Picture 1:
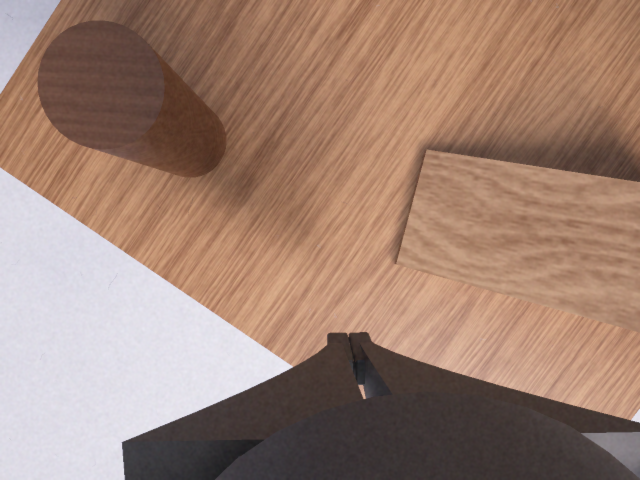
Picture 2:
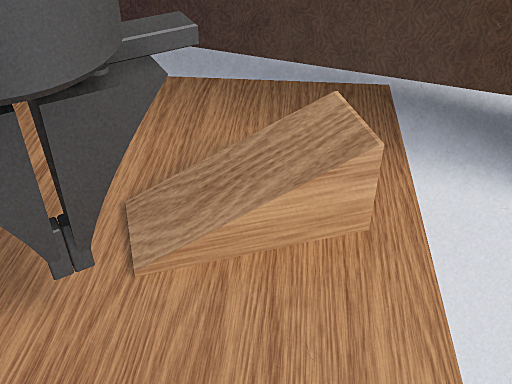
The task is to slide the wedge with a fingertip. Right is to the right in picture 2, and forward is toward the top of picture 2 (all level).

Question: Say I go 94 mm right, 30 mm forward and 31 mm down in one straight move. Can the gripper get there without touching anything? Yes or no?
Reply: Yes
